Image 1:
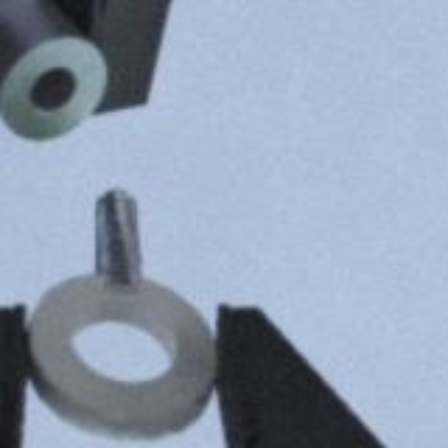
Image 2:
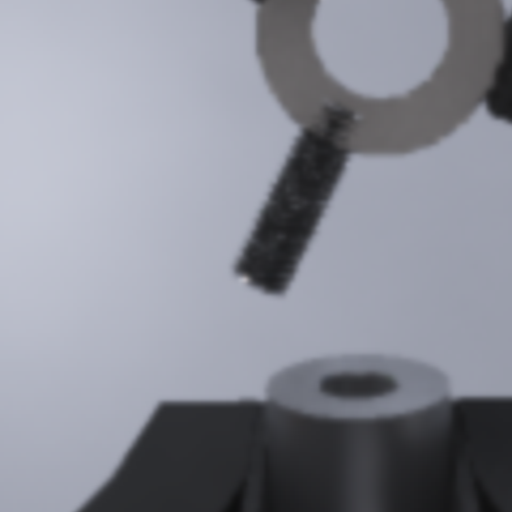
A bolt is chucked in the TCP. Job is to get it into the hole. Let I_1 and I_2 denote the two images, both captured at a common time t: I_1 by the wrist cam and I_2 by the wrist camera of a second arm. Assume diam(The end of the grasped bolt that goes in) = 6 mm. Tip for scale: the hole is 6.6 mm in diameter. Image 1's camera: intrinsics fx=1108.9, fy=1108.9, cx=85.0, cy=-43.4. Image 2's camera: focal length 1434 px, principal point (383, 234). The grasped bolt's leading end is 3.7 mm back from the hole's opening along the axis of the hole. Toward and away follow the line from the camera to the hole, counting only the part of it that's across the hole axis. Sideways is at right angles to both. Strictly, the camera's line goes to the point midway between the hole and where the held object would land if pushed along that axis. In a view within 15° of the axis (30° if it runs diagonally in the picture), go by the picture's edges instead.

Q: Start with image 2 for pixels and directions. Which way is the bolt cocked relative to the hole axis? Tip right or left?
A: left

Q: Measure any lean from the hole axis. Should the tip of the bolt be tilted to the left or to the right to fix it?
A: The tip should be tilted to the right.

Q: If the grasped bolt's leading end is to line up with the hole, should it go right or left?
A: right

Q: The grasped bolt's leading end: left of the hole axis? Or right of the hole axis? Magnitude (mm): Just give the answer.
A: 8.6 mm left

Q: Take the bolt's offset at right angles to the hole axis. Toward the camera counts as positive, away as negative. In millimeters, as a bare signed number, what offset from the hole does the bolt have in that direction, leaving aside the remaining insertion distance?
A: -18.5

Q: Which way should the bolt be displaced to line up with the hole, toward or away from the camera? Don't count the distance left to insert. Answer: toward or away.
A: toward
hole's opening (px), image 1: (54, 90)
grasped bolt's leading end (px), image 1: (116, 205)
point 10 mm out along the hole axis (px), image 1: (89, 131)
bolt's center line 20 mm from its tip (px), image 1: (120, 311)
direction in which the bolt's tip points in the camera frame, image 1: [0.00, -0.45, 0.90]
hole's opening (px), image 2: (358, 384)
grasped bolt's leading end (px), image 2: (257, 282)
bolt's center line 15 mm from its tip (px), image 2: (326, 141)
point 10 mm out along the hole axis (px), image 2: (356, 267)
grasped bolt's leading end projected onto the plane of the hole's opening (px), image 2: (259, 320)
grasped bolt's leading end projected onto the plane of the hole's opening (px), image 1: (103, 189)
